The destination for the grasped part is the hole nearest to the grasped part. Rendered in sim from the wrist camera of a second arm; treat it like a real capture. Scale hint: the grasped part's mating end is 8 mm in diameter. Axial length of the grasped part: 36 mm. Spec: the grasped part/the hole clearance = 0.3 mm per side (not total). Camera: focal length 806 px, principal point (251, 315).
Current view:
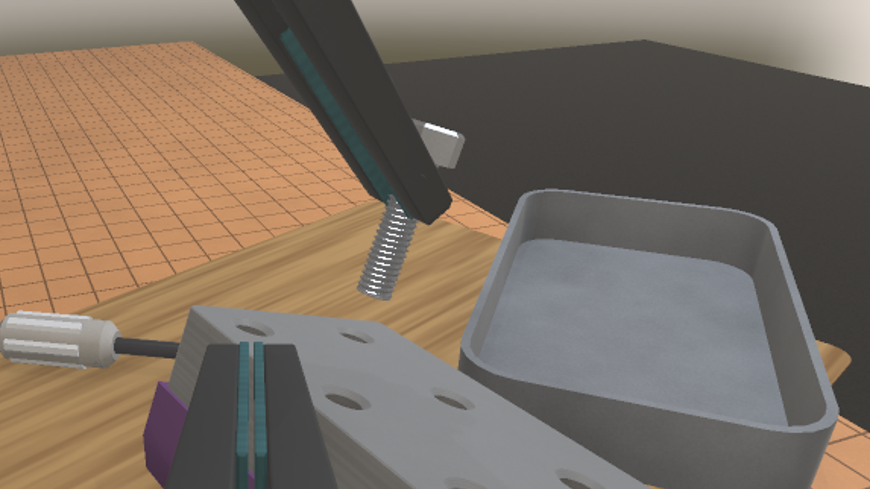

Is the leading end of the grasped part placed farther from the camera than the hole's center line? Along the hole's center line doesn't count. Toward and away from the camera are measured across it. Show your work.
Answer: Tip at (373, 294), hole at (345, 397)
Gap along the axis ≈ 22.8 mm
Pushed straight in, it lands at (338, 390)
Its miss has a component of 4.6 px farther from the camera
Scale that way ≈ 1.51 px/mm
Offset = 4.6 / 1.51 = 3.0 mm
So: yes
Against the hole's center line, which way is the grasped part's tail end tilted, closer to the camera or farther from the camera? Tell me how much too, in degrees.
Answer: 0°
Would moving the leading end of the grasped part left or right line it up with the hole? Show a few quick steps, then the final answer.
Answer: Tip at (373, 294), hole at (345, 397)
Gap along the axis ≈ 22.8 mm
Pushed straight in, it lands at (338, 390)
Its miss has a component of 8.7 px left
Scale that way ≈ 4.64 px/mm
Offset = 8.7 / 4.64 = 1.9 mm
So: right
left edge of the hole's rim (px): (326, 390)
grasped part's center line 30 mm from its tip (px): (422, 156)
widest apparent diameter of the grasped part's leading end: 36 px
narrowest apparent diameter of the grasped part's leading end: 7 px
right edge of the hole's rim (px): (364, 404)
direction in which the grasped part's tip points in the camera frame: [-0.29, 0.92, 0.28]
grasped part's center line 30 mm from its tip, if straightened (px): (422, 156)
